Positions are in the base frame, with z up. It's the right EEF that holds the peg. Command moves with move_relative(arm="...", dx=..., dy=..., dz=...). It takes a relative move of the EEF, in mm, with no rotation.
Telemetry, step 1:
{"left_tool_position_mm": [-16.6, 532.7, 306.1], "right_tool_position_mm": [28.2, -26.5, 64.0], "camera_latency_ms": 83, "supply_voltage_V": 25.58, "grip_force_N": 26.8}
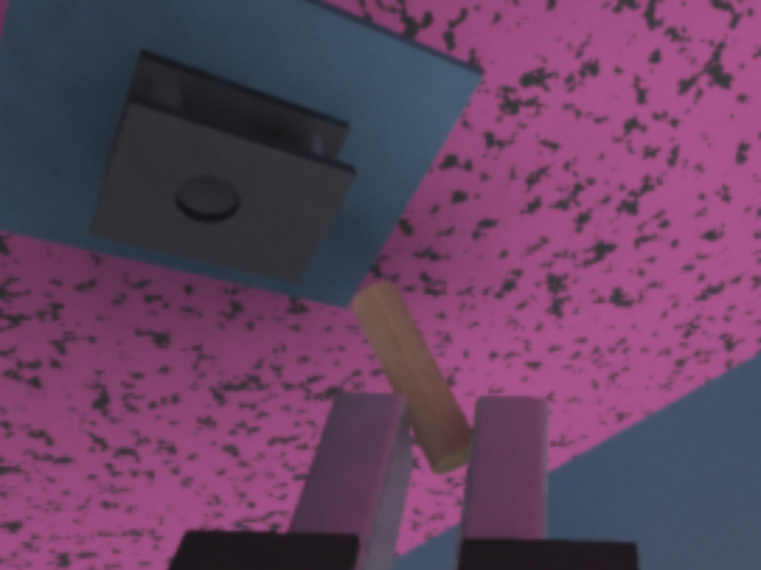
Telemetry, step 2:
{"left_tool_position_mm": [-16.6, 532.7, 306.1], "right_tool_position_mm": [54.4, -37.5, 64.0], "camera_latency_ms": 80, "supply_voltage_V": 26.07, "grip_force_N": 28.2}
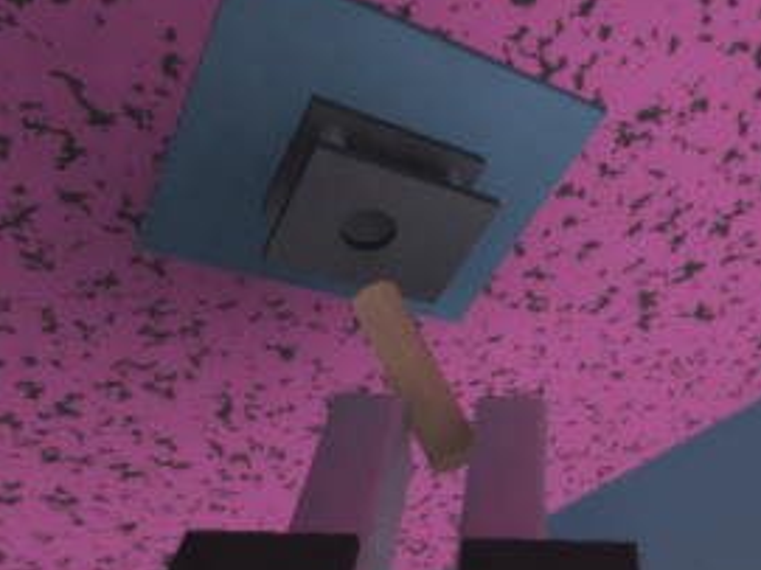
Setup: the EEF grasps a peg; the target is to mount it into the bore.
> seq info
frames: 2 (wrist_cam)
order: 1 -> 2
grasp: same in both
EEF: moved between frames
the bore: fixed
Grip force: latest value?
28.2 N

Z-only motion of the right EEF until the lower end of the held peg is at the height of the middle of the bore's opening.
move_relative(arm="right", dx=0.0, dy=0.0, dz=-18.9)
